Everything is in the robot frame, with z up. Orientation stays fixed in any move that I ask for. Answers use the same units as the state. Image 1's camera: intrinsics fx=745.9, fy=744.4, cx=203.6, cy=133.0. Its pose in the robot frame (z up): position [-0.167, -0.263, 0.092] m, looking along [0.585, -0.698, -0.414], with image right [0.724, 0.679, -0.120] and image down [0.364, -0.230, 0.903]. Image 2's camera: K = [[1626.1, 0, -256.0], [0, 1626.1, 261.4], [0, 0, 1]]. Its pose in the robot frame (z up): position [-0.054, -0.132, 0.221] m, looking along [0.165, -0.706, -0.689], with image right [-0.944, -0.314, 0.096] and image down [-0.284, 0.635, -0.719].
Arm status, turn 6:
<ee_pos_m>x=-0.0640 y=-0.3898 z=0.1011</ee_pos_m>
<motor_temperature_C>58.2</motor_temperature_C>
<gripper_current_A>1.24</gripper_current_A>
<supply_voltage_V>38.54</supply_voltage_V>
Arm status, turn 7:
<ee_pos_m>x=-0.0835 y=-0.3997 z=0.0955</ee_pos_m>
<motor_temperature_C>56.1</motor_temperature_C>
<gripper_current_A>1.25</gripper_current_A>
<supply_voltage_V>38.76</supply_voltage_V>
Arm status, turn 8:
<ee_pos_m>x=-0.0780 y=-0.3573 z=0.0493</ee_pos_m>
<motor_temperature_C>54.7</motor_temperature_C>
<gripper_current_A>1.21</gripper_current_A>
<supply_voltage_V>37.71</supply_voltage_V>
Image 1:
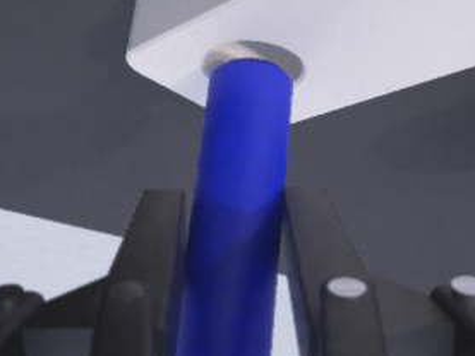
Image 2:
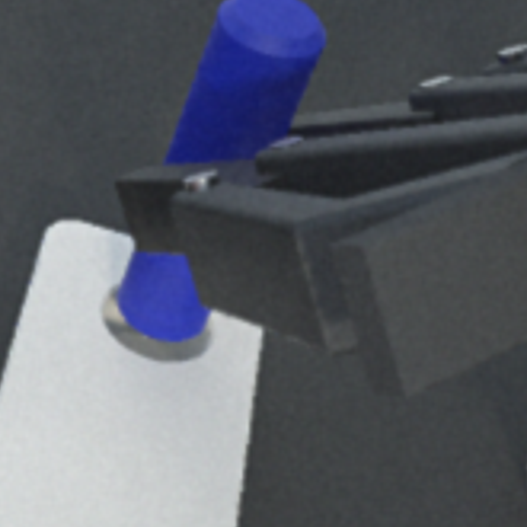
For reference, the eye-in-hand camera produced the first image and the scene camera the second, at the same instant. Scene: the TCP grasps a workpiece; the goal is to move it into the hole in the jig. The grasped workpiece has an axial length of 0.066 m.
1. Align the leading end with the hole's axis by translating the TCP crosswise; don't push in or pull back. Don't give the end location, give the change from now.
x=0.0000 y=0.0001 z=0.0000
